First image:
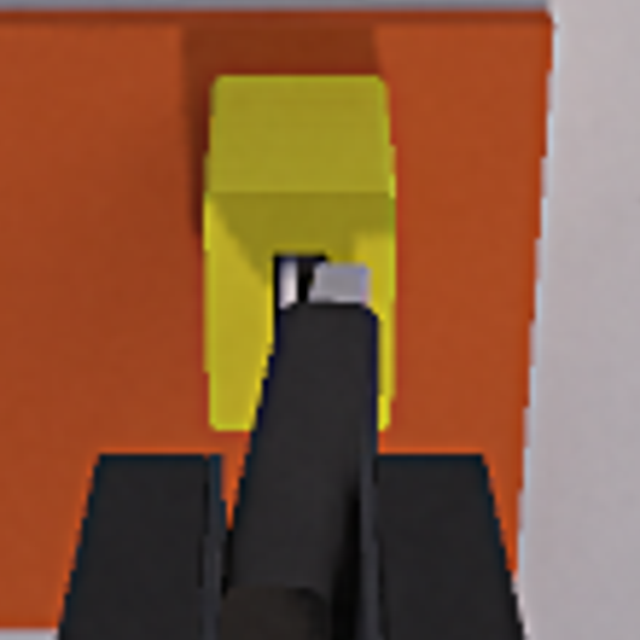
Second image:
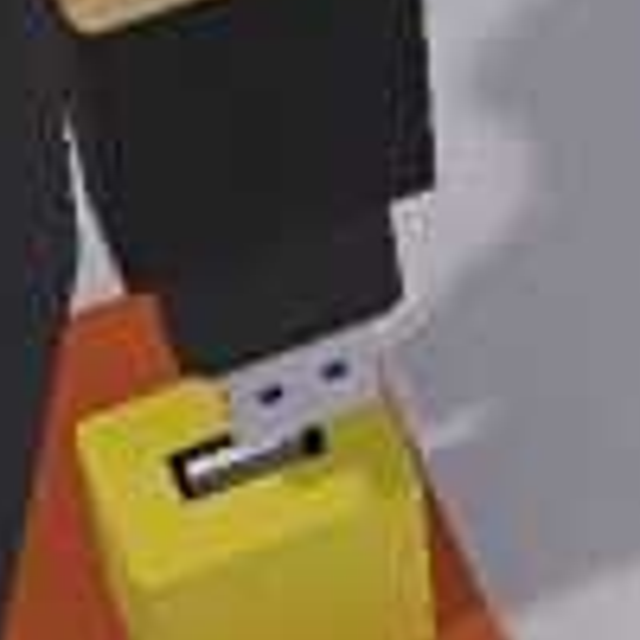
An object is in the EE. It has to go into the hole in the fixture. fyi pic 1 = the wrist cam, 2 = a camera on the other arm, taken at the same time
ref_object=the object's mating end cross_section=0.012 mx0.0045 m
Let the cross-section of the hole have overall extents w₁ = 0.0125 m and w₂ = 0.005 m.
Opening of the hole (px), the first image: (300, 315)
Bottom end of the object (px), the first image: (342, 325)
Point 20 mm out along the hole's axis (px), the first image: (301, 429)
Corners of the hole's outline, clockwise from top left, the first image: (271, 252), (328, 252), (327, 376), (272, 376)
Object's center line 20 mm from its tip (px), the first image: (319, 449)
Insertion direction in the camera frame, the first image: [0.00, -0.55, 0.84]
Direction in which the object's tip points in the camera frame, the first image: [0.11, -0.56, 0.82]
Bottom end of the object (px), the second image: (302, 406)
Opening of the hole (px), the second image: (246, 453)
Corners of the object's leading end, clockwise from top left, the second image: (221, 412), (363, 358), (383, 399), (240, 454)
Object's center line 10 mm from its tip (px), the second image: (286, 327)
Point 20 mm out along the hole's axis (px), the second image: (225, 320)
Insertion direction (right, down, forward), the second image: [0.00, 0.63, 0.78]
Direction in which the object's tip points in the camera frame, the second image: [0.05, 0.69, 0.72]
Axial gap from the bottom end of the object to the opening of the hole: 9.9 mm
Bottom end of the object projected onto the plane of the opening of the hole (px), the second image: (311, 469)
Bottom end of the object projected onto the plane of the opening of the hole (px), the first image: (339, 273)
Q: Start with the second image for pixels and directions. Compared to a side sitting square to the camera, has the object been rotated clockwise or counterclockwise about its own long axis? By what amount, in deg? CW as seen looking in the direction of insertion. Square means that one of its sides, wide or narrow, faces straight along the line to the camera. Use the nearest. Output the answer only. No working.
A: 11° counterclockwise
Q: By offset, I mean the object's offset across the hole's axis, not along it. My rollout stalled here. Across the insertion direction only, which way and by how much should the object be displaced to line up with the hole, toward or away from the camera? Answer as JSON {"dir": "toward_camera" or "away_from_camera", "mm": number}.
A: {"dir": "away_from_camera", "mm": 2.5}
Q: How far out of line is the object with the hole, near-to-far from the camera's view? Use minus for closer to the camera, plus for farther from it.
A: -2.5 mm
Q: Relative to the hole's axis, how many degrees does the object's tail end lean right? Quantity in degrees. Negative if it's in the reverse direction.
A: -2
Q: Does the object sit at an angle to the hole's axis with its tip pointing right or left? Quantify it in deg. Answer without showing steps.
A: 2° right
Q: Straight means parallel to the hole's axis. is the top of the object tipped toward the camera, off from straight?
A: no
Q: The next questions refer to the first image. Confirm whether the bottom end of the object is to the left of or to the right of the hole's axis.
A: Right
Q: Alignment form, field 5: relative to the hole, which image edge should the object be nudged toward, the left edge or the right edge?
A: Left edge
